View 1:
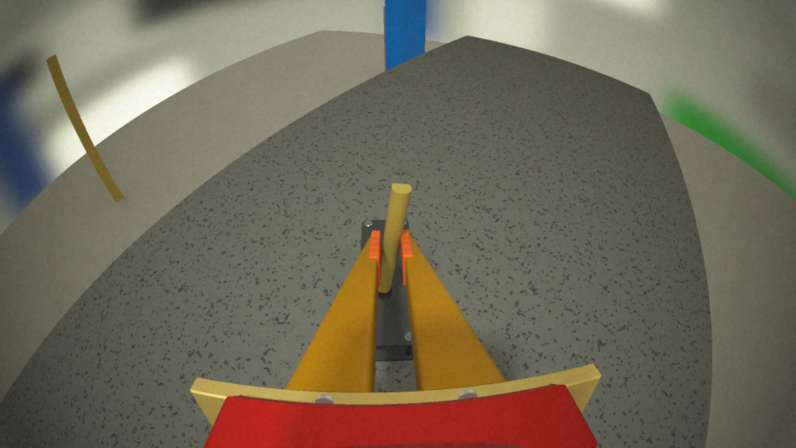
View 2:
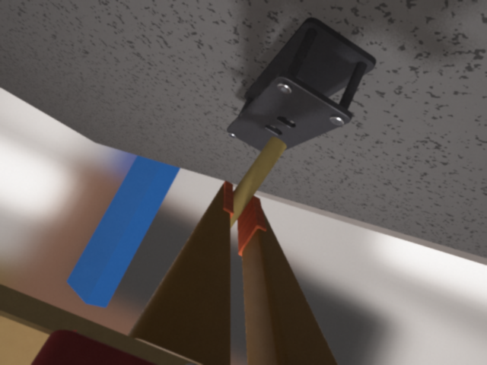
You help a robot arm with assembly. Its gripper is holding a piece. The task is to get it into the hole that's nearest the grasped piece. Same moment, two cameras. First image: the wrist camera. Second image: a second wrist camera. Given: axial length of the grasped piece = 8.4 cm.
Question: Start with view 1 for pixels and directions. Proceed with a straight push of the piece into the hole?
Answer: Not yet. Swing the piece's rear end 8° left and 2° towards the camera, pivoting on its leading end. Shift the piece 4 mm away from the camera. Then push it straight in.
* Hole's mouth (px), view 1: (384, 292)
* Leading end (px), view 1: (383, 286)
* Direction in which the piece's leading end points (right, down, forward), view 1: [-0.14, 0.72, 0.68]
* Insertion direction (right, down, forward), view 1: [0.00, 0.69, 0.73]
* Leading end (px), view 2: (278, 142)
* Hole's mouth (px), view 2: (286, 122)
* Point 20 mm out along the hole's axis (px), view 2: (271, 153)
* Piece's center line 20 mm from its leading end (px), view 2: (258, 171)
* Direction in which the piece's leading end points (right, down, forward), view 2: [0.56, -0.81, 0.17]
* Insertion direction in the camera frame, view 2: [0.43, -0.88, 0.19]
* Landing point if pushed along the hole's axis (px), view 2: (289, 121)
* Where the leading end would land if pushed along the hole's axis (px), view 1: (384, 296)
